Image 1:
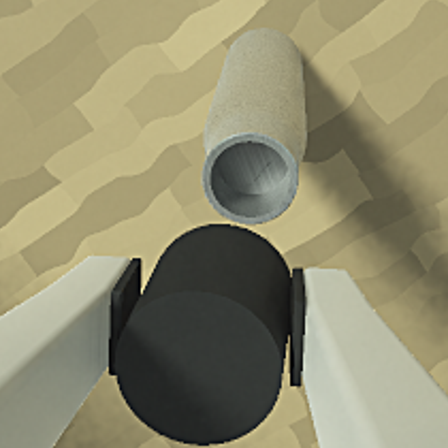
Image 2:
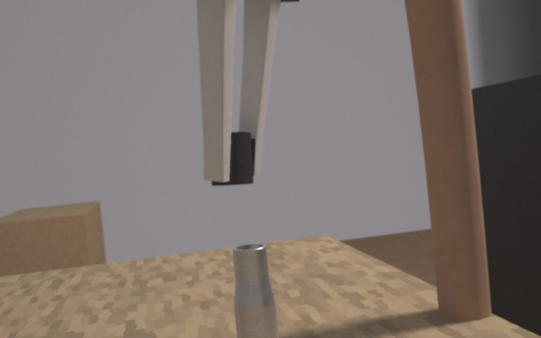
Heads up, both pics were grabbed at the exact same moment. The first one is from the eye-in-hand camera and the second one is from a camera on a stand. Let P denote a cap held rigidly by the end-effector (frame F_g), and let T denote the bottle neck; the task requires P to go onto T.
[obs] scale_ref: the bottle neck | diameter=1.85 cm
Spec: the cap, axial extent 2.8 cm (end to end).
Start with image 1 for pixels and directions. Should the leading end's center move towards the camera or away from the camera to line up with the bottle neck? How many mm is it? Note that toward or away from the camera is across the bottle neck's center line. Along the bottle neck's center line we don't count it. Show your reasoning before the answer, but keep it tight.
Image 1: leading end at (222, 290), bottle neck at (249, 179)
Image 2: leading end at (232, 184), bottle neck at (249, 246)
Let g be the gap along the axis, d the offset away from image 1's camera, and s the offset to the right in image 1
s ≈ -1.9 mm
In image 1 it looks 18.2 mm out along the axis: 0.3 g + 0.95 d + 0.02 s = 18.2
In image 2 it looks 34.5 mm out along the axis: 0.98 g + 0.1 d - 0.14 s = 34.5
Solving: g = 34.1 mm, d = 8.4 mm
Answer: 8.4 mm towards
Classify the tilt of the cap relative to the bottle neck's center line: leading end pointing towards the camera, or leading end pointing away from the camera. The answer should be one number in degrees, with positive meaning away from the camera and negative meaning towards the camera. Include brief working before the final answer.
If it were straight, the cap would be seen about 24° from end-on
It's seen about 24° from end-on
Its tail end leans 24 - 24 = 0°
Answer: 0
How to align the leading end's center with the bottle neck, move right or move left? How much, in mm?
1.9 mm right
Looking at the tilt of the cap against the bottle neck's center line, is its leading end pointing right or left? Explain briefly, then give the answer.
Leading end at (222, 290)
20 mm back along its center line: (205, 344)
If it were straight, that would be at (214, 347)
The difference has a component of 8.7 px left
At about 7.05 px/mm, that's 8.7 / 7.05 = 1.2 mm
Its tail end leans asin(1.2 / 20) = 3° that way, so its leading end points right
Answer: right
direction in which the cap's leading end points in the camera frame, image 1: [0.12, -0.27, 0.96]
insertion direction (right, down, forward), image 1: [0.06, -0.29, 0.96]
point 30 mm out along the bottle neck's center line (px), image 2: (244, 191)
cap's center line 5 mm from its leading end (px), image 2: (232, 175)
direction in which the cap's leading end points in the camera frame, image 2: [0.05, 1.00, 0.00]
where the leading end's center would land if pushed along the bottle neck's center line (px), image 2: (238, 245)
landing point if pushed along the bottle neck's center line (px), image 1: (233, 219)
